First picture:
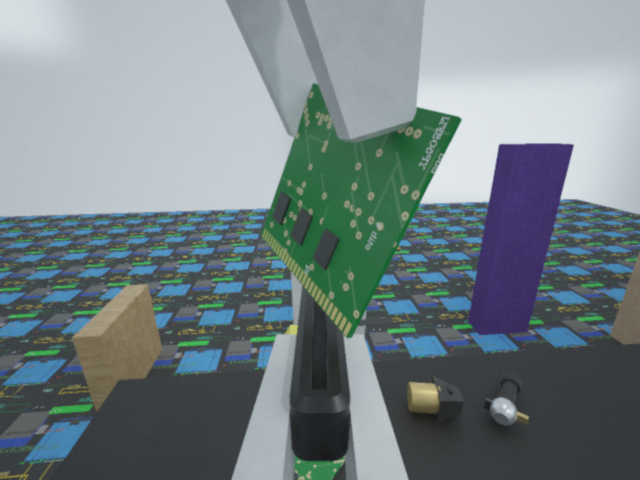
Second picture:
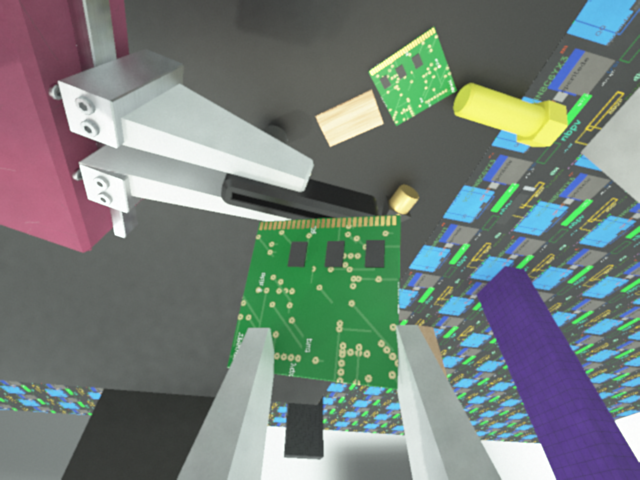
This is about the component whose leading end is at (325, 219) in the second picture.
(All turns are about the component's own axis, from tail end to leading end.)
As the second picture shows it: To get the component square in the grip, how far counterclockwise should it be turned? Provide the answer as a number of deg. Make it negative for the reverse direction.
-15
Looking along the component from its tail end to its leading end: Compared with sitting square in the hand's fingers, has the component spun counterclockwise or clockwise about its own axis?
counterclockwise
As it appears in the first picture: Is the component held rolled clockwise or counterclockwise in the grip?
counterclockwise
